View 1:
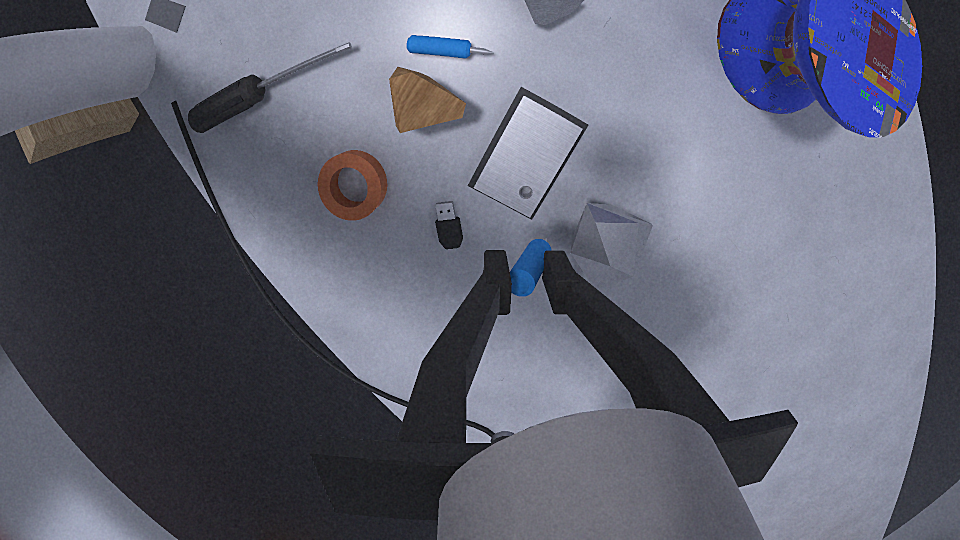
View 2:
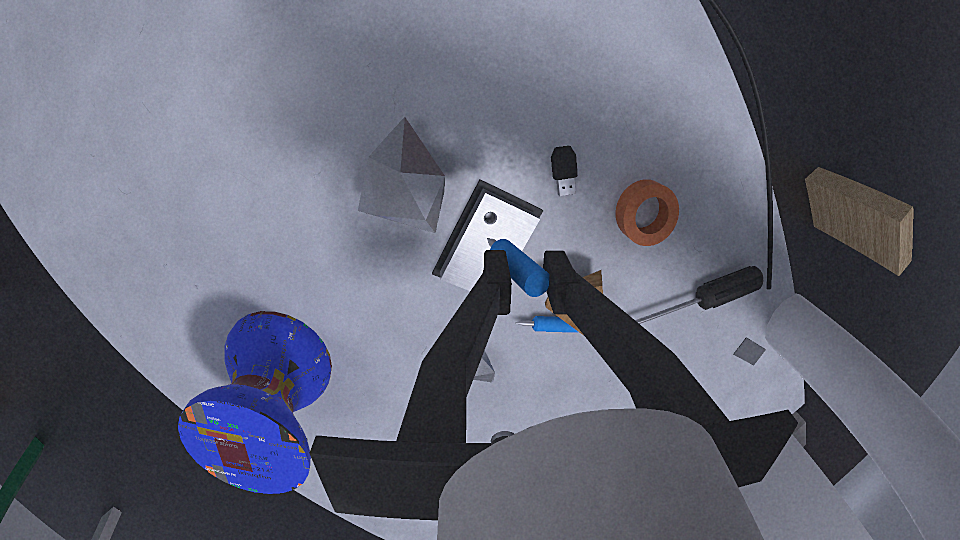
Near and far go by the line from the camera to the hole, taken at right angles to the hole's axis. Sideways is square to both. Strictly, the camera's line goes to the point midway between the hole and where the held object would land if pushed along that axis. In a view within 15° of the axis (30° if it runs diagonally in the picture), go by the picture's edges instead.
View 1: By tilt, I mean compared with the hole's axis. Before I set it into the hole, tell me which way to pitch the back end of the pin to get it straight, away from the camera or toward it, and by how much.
Away from the camera by 2.2°
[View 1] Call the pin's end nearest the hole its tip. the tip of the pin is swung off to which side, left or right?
right
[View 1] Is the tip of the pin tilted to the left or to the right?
The tip is tilted to the right.
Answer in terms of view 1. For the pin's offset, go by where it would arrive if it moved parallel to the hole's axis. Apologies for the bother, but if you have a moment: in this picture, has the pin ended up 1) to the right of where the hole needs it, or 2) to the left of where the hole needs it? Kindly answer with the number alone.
1
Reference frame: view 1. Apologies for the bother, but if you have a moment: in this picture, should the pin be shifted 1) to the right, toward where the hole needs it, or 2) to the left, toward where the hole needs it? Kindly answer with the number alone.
2
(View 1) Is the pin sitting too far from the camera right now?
Yes
